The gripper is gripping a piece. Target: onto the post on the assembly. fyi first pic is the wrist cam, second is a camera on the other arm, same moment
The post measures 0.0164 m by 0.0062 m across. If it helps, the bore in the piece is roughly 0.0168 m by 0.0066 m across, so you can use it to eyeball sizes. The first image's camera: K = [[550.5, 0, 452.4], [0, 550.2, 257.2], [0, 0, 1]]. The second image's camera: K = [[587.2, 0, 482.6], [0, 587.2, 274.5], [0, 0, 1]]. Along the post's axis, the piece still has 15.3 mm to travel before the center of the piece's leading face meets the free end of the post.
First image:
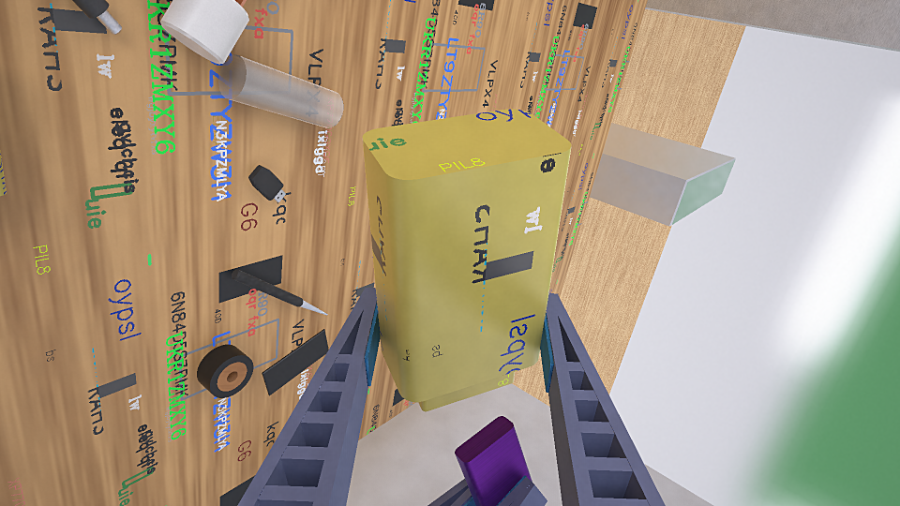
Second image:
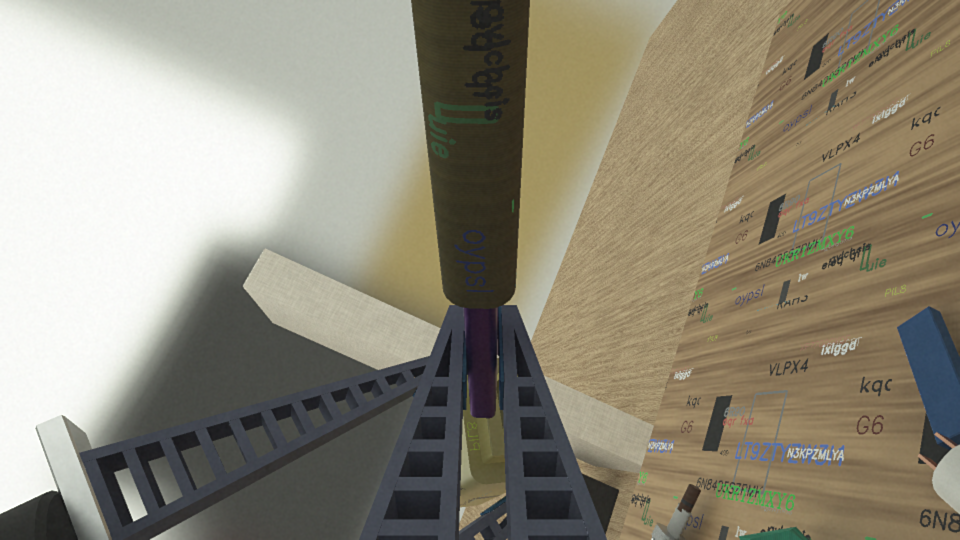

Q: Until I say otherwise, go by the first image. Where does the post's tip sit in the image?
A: (484, 438)

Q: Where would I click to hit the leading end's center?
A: (458, 376)

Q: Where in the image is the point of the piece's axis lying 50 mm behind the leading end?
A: (464, 207)

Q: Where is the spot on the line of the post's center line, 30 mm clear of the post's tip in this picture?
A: (450, 345)

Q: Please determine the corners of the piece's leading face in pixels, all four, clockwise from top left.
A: (403, 370), (490, 344), (515, 383), (423, 413)

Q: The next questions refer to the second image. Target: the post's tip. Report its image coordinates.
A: (484, 387)

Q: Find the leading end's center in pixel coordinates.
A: (510, 408)

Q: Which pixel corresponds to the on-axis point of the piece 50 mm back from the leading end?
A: (463, 447)

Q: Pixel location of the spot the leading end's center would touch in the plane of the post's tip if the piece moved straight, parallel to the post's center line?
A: (512, 381)

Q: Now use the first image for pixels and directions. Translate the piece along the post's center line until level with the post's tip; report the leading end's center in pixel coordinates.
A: (475, 420)

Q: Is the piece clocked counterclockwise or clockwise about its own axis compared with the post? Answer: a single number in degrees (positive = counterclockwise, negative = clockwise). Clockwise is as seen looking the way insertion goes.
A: -13

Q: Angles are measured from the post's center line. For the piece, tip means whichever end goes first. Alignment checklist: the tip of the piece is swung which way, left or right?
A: left

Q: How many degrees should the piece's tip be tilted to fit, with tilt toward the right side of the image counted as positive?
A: 15°

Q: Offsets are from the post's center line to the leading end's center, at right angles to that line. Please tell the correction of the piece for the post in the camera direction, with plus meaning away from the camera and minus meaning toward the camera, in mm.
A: -7 mm

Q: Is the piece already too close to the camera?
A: No

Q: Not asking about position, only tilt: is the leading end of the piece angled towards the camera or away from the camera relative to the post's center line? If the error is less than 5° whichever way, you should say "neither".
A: Away

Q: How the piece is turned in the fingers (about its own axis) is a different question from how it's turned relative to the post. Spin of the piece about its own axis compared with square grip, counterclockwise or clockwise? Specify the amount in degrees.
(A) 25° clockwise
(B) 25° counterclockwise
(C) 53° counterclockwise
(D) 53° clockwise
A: B

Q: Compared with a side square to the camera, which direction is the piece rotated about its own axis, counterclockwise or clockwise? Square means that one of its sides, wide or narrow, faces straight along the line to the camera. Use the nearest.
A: Counterclockwise

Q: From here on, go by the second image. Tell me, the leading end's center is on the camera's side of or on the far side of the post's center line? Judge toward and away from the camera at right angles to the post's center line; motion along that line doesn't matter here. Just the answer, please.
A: Far side

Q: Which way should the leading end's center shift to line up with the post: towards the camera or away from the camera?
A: Towards
